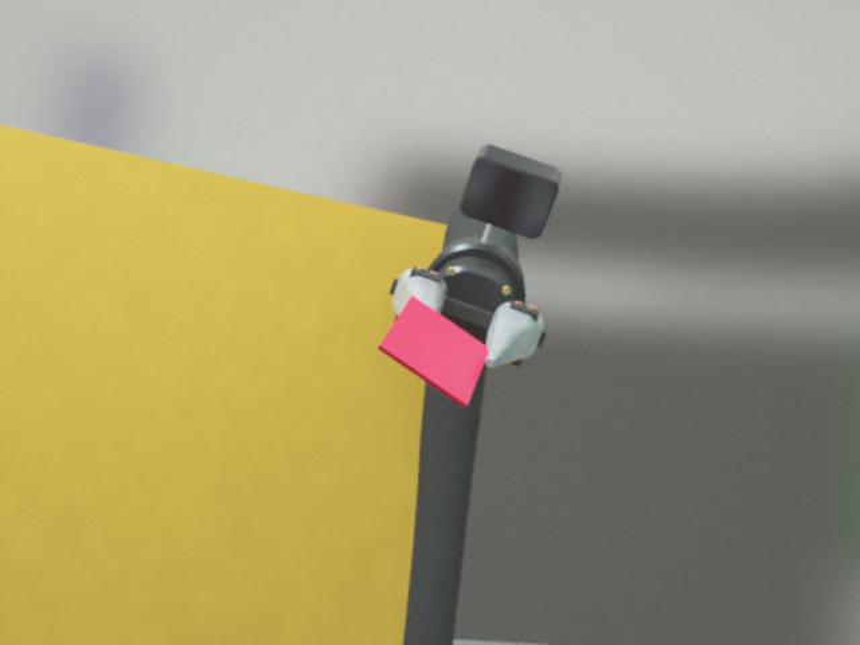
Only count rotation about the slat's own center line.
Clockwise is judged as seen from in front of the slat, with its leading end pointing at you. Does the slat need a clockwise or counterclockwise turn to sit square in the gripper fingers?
counterclockwise

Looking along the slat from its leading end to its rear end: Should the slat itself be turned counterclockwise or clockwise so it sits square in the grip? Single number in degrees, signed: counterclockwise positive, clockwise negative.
+15
